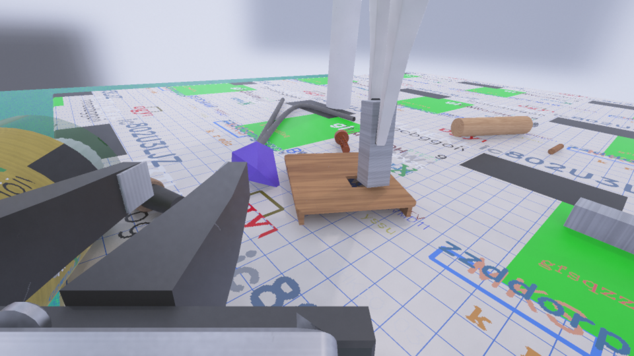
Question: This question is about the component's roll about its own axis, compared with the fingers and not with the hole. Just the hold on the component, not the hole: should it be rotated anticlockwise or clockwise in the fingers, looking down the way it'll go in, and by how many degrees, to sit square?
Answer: Clockwise, 12°
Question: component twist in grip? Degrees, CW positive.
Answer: -12°
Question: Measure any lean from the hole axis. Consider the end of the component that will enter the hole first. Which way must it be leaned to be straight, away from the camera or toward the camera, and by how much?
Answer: Away from the camera, 7°
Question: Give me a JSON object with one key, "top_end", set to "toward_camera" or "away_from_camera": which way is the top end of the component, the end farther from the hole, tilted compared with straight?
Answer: {"top_end": "away_from_camera"}
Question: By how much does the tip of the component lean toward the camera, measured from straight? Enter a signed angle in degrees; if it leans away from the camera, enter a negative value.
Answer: 7°
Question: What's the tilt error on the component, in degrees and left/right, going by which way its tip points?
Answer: 4° right
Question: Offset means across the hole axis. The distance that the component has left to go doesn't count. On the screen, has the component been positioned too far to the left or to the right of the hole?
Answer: It has been positioned too far to the right.
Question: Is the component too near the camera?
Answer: Yes
